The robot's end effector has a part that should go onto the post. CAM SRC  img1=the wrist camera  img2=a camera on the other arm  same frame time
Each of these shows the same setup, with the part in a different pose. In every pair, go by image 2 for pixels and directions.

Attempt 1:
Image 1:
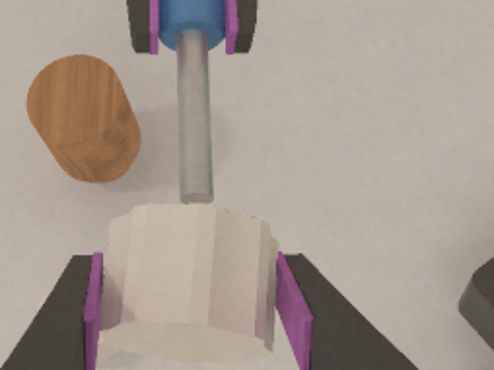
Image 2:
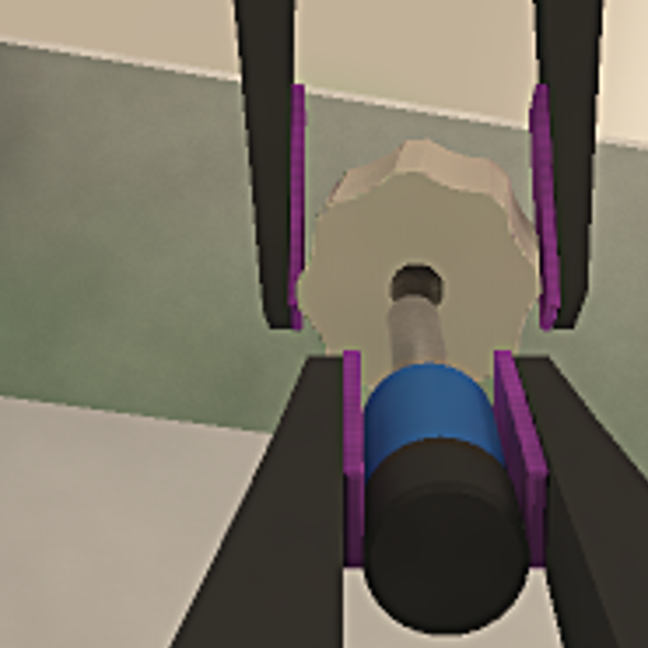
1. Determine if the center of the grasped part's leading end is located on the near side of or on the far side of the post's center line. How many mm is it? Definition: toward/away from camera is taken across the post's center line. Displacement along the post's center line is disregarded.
2 mm to the near side
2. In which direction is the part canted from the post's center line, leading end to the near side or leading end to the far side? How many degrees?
2° to the near side
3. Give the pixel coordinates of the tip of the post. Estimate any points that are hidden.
(413, 320)

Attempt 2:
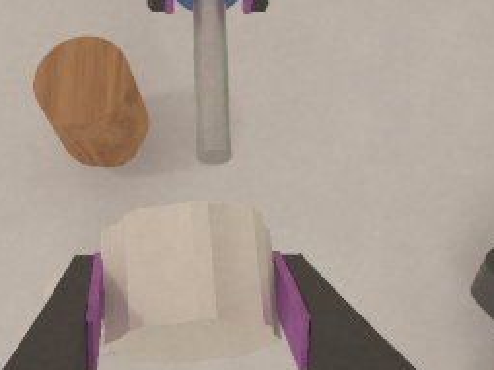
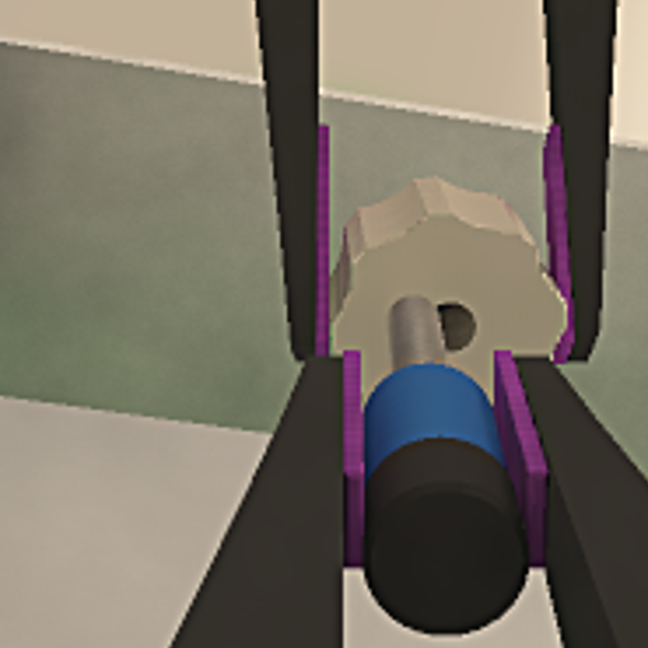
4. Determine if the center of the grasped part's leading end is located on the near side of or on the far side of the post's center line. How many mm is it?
5 mm to the far side
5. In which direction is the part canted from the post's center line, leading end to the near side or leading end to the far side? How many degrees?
1° to the far side
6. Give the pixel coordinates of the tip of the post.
(413, 320)

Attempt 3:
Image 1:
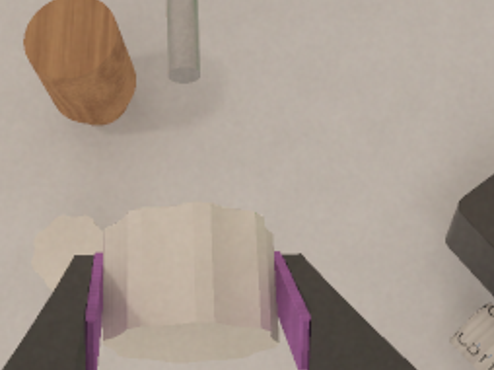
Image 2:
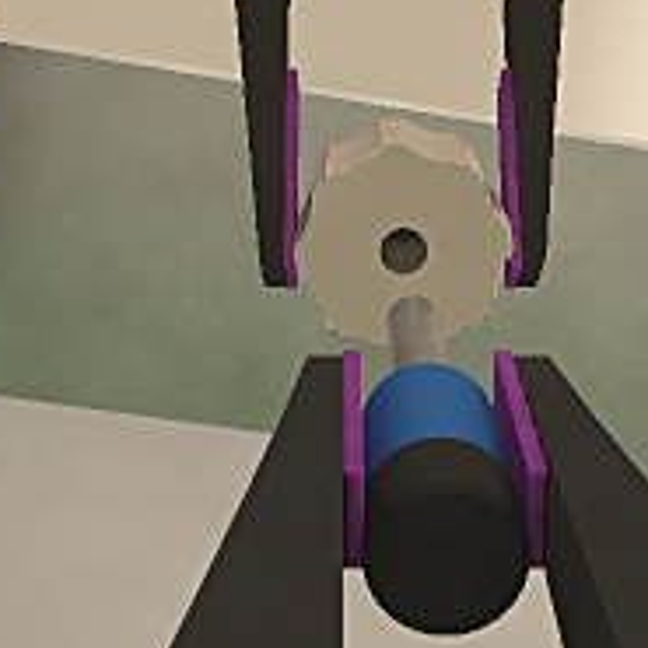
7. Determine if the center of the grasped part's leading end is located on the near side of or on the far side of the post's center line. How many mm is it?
0 mm
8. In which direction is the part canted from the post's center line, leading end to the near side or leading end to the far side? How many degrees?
0°
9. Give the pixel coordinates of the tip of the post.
(413, 320)

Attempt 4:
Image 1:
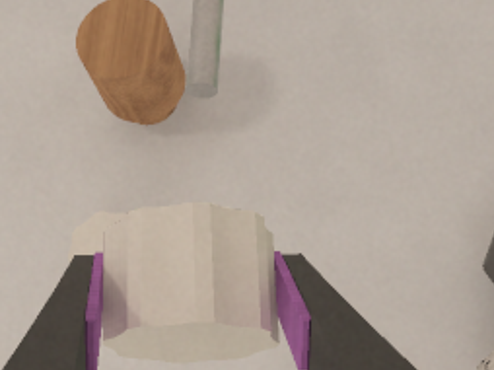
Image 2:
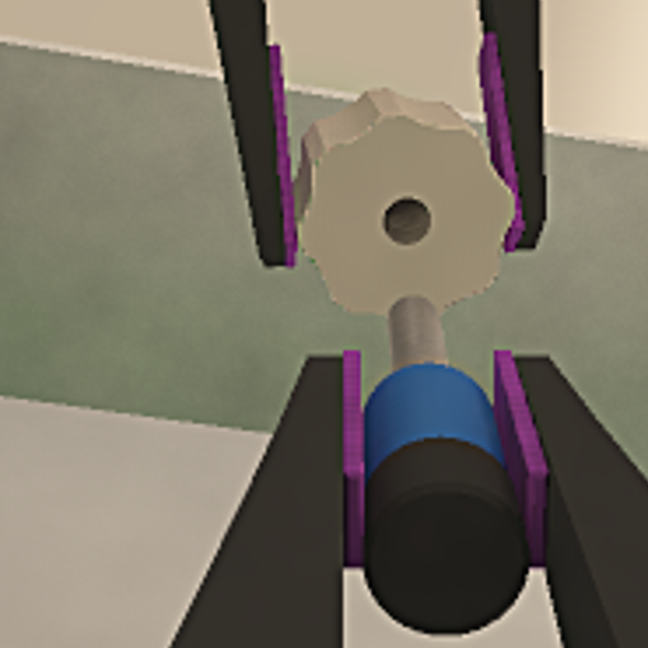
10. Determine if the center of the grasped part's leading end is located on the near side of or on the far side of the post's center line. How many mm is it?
4 mm to the near side
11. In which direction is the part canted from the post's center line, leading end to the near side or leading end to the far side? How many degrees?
1° to the far side
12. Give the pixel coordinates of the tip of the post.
(413, 320)

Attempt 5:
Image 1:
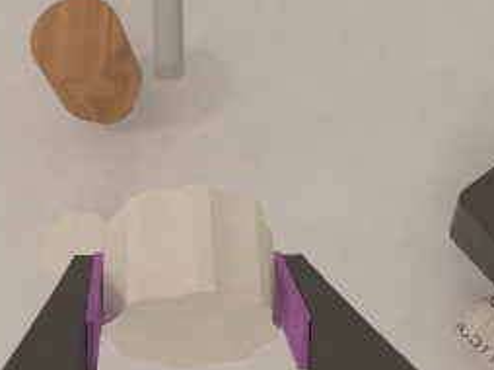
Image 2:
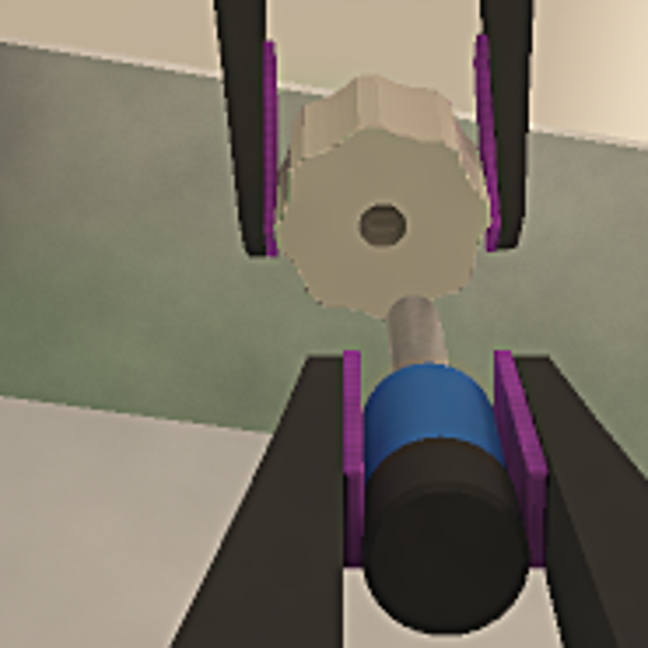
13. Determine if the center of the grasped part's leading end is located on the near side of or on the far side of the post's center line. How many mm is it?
3 mm to the near side
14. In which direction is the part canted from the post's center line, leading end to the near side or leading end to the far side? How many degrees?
11° to the far side
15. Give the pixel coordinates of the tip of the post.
(413, 320)

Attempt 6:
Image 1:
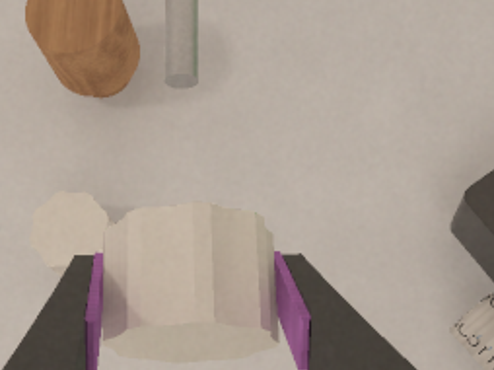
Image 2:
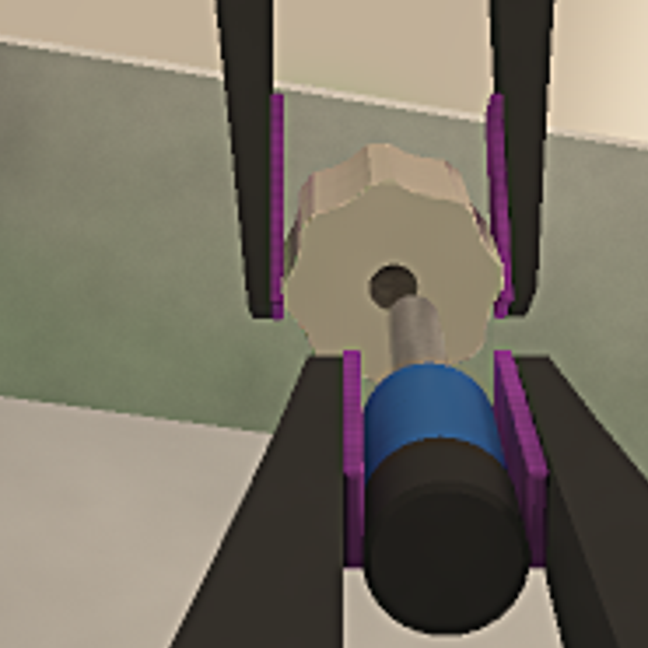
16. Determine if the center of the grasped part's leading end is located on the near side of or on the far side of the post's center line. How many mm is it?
3 mm to the far side
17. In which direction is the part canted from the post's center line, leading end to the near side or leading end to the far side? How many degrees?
4° to the far side
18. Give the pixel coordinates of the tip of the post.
(413, 320)
